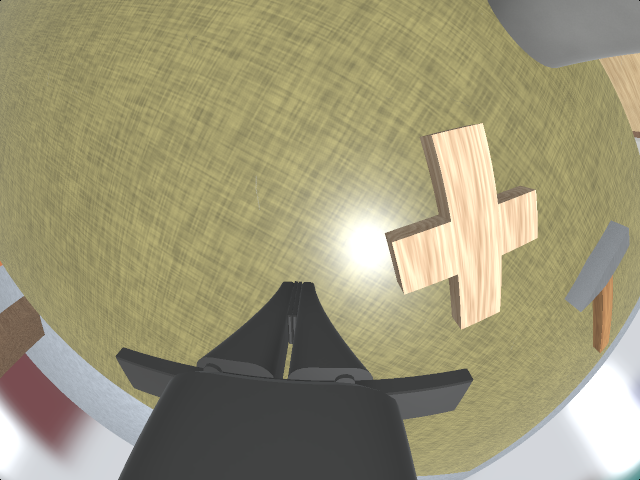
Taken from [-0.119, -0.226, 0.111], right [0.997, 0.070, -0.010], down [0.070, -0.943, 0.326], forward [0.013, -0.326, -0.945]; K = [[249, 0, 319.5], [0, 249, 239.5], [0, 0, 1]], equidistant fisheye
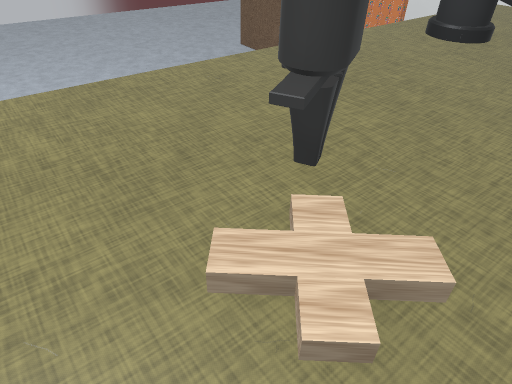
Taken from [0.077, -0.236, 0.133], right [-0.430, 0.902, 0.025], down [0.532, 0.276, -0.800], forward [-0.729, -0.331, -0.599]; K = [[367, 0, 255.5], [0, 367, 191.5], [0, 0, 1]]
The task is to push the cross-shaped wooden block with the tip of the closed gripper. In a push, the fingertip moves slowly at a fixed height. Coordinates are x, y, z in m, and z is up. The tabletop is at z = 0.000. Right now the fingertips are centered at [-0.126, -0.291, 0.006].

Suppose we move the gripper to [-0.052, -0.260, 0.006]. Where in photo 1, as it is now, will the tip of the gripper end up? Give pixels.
[453, 245]

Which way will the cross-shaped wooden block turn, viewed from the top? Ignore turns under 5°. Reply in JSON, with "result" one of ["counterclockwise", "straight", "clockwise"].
{"result": "straight"}

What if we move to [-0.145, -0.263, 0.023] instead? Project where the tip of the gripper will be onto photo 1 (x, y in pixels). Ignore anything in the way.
[247, 251]

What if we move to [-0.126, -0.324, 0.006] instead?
[296, 343]
